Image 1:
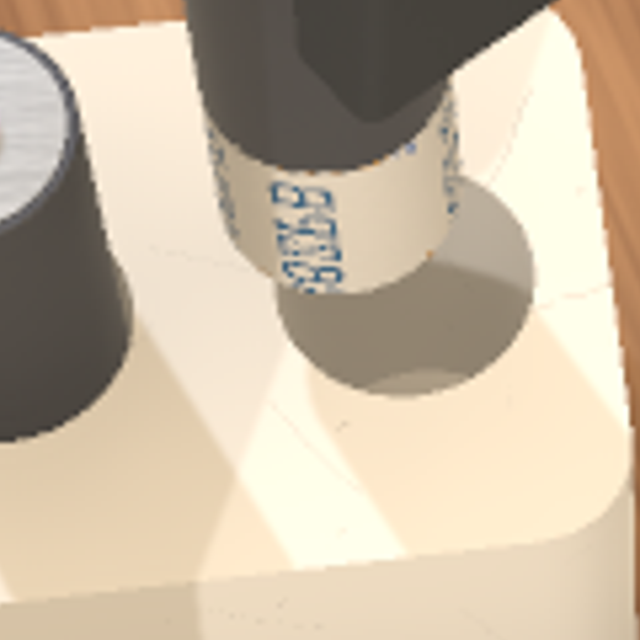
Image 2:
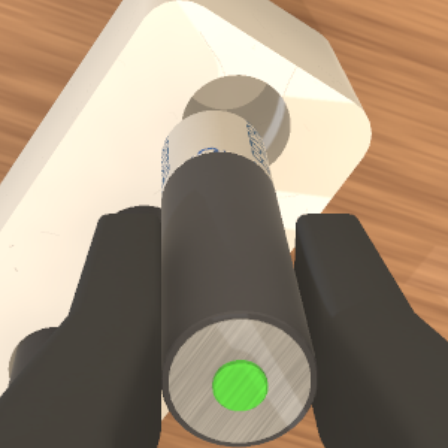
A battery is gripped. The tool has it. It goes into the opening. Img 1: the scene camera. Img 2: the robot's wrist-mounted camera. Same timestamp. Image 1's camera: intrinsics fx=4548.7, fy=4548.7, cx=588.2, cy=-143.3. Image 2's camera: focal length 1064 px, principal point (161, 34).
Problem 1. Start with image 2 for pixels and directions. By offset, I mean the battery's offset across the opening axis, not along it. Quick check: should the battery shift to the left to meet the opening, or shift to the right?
It should shift to the right.
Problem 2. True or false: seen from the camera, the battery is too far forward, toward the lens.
False
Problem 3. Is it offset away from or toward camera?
Away
